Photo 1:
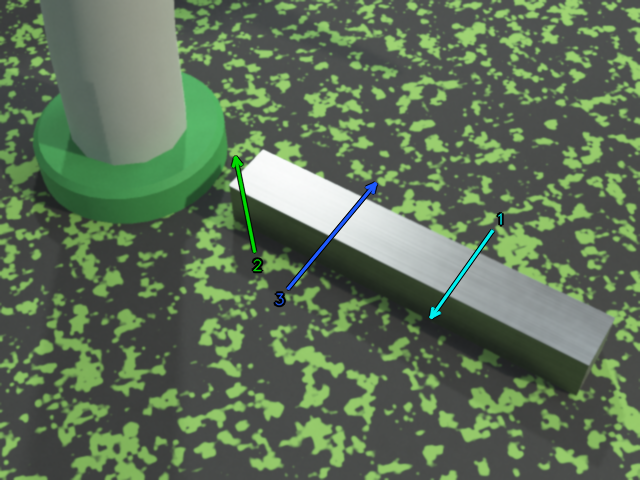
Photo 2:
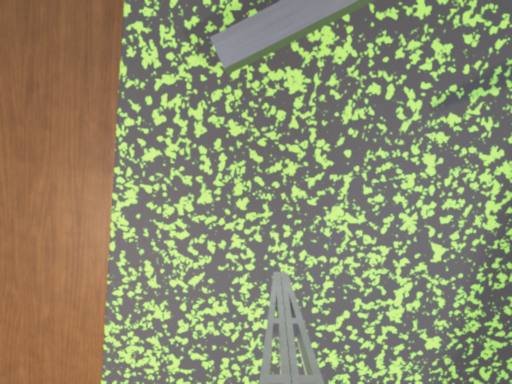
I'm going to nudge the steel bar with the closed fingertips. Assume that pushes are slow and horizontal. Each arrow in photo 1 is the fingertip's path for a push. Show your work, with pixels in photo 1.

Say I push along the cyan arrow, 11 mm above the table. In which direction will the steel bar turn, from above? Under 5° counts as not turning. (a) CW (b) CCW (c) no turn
Center of mass: (408, 264)
Path: (492, 231) to (431, 317)
Looking along the push, its line passes 21 mm left of the center of mass.
Pushing on the left turns it clockwise.
Answer: a
